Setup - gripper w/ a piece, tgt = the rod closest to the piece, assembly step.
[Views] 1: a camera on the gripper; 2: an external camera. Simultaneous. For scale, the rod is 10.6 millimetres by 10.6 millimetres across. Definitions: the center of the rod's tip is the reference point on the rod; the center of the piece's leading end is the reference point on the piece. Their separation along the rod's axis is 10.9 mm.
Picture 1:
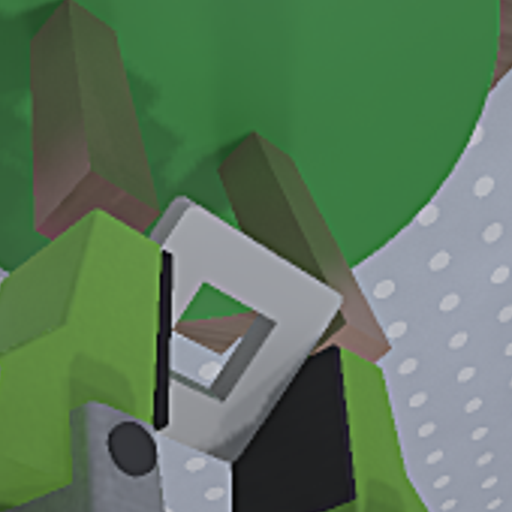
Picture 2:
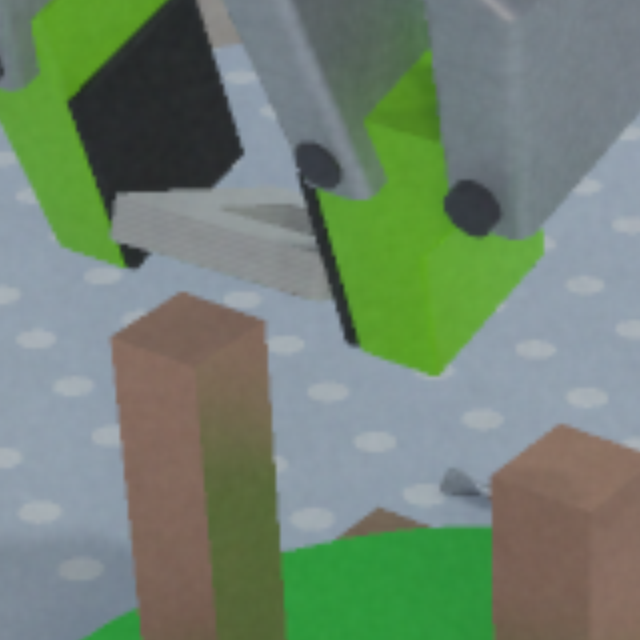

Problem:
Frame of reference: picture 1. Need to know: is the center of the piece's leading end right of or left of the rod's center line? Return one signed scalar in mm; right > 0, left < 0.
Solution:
9

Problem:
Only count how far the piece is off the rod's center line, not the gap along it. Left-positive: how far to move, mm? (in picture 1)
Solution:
9 mm

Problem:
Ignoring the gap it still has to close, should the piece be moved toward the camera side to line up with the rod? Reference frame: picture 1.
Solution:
Yes

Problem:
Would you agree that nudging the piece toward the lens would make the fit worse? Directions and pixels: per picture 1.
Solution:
No

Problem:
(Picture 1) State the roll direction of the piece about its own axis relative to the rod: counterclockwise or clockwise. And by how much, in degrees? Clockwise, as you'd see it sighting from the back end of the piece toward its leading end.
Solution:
0.0°

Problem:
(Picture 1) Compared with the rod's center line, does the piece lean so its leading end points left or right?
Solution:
left

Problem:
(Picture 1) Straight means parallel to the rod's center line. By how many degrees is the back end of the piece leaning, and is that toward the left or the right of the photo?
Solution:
15.1°, toward the right.

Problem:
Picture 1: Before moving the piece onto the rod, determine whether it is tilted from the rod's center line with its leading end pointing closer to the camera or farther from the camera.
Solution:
farther

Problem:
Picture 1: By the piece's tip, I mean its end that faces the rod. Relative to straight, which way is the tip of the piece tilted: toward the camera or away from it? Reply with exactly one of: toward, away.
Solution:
away

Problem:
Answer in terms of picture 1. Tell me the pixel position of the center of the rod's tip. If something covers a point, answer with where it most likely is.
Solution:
(98,222)

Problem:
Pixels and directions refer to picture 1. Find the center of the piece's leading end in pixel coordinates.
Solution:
(199,330)

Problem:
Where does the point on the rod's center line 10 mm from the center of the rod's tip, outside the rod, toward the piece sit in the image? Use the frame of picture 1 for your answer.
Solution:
(106,276)

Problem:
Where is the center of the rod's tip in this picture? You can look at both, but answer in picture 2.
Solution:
(187,328)

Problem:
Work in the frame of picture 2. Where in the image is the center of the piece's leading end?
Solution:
(291,263)

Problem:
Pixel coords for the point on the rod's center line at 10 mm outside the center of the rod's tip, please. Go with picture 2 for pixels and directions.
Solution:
(179,234)

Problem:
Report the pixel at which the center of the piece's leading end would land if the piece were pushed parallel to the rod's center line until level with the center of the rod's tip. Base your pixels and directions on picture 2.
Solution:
(297,367)

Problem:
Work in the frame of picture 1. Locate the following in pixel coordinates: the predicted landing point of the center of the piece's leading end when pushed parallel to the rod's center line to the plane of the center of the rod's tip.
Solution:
(183,271)

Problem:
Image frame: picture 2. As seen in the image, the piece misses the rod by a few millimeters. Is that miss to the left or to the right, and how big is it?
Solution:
To the right, 10 mm

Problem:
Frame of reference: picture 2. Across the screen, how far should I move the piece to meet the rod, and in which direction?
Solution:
10 mm to the left

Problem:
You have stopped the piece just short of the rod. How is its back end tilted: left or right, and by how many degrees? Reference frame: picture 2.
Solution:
Right, 12.9°
